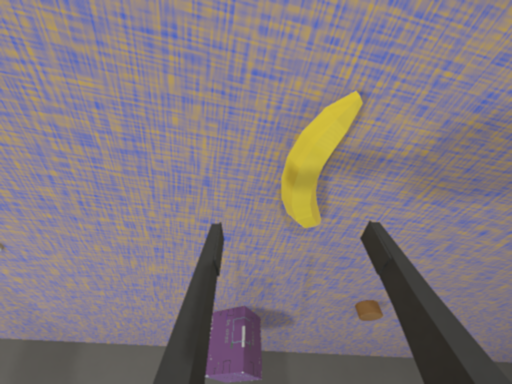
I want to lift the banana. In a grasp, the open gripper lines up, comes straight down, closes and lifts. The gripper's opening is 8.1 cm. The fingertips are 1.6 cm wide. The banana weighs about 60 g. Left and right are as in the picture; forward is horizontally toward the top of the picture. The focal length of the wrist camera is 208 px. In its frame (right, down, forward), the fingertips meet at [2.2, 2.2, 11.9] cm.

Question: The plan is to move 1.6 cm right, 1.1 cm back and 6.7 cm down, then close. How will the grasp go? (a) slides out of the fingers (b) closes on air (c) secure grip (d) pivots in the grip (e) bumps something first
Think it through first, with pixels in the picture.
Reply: Open fingertips: [251, 177] and [346, 176]
Their height above the table: 0.9 cm
Way in: clear.
The fingers overlap it by 1.8 cm from their tips.
Width at the pads: 3.1 cm
Once gripped, the pads press on it about 5° from head-on.
Weight: about 60 g
Center of mass: [307, 178], 0.7 cm horizontally from the middle of where it's gripped
The pads can hold that.
Answer: c

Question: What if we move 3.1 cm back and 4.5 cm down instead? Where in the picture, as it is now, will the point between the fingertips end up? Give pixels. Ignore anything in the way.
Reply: [281, 211]

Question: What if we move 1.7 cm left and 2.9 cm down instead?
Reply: [262, 196]
